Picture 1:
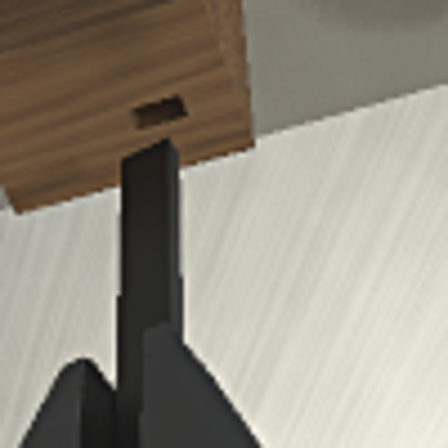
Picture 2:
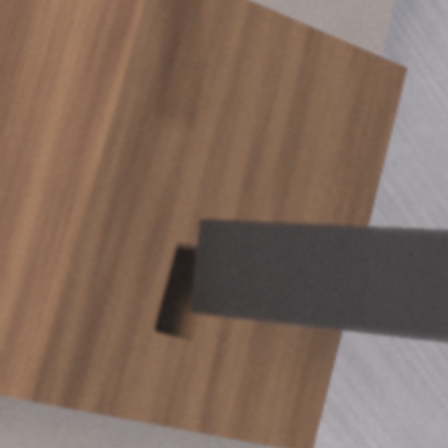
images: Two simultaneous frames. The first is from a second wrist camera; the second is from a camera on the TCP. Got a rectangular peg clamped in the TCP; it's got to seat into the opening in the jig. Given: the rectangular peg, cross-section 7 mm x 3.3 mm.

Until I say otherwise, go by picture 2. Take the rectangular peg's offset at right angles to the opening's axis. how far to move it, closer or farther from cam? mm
farther, 1.7 mm
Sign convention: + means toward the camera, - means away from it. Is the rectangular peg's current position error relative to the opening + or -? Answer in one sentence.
The error is +.
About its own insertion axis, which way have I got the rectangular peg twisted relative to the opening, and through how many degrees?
Counterclockwise, through 10 degrees.
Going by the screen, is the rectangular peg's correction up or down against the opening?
The correction is down on the screen.
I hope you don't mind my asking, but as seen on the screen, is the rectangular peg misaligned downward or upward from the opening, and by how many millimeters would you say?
Upward, 2.0 mm
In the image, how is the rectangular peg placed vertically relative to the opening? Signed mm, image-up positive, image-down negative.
+2.0 mm
